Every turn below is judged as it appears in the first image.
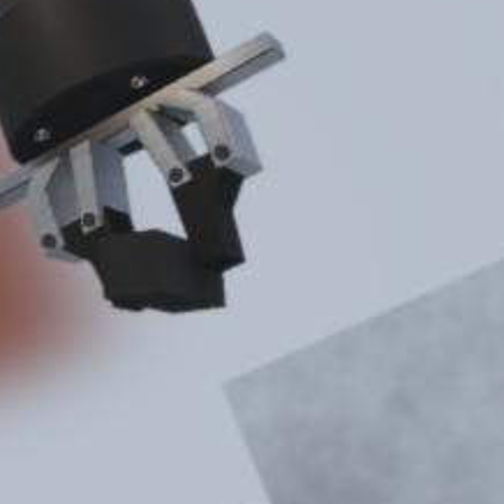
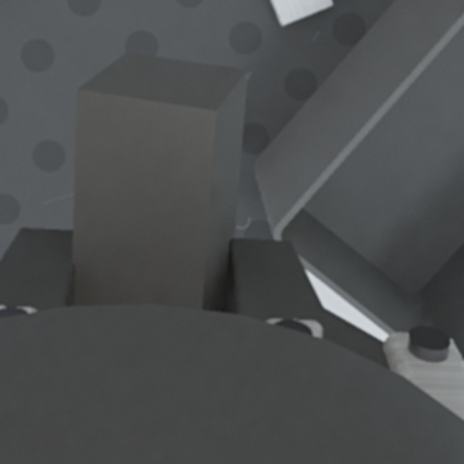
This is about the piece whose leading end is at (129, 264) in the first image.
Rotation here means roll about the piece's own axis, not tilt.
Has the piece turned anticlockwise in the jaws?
no
